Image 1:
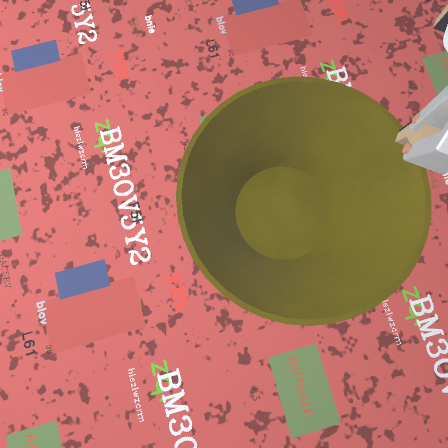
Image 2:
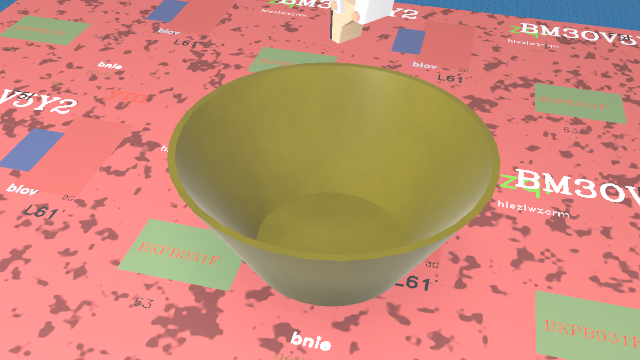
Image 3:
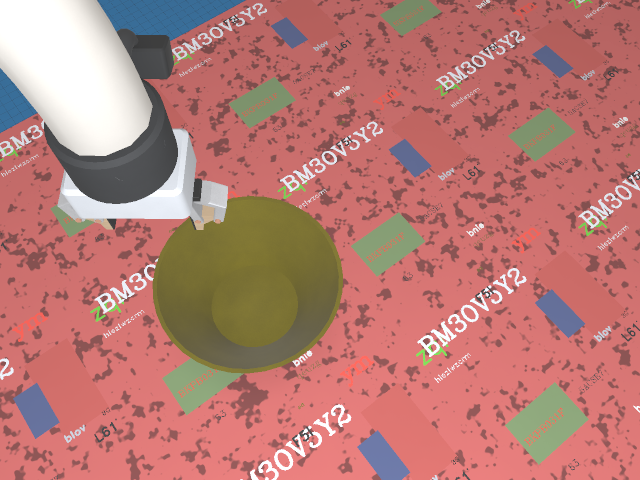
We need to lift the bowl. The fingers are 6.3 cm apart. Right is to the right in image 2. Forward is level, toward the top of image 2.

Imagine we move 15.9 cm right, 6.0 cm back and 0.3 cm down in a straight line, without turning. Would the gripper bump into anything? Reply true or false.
false
